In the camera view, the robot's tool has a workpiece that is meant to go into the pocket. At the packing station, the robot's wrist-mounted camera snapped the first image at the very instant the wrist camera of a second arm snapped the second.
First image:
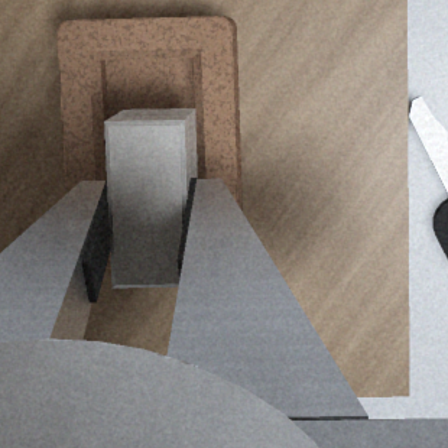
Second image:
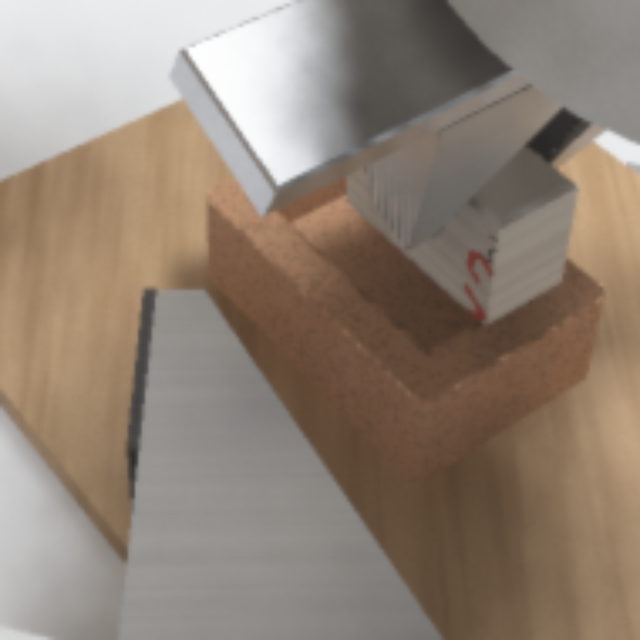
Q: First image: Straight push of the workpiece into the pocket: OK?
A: Not yet. Shift the workpiece 3.4 mm left and 7.5 mm toward the top of the picture. Then slide it straight in.
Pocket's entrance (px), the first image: (149, 145)
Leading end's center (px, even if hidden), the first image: (163, 183)
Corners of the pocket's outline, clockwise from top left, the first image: (98, 60), (192, 58), (198, 228), (107, 230)
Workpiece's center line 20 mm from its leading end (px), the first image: (147, 205)
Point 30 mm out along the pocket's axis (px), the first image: (121, 172)
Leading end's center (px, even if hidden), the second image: (450, 244)
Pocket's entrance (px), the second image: (399, 240)
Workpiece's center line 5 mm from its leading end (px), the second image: (453, 220)
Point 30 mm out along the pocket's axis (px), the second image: (413, 87)
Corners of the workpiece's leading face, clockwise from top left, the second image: (353, 206), (418, 173), (551, 285), (485, 323)
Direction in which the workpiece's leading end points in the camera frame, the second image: [0.00, 0.74, 0.67]
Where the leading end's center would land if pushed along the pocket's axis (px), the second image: (448, 260)
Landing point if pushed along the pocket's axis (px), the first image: (165, 180)
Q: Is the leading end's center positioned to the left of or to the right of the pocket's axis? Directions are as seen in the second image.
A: Right
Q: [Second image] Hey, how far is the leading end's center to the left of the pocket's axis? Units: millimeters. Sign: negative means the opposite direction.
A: -7.6
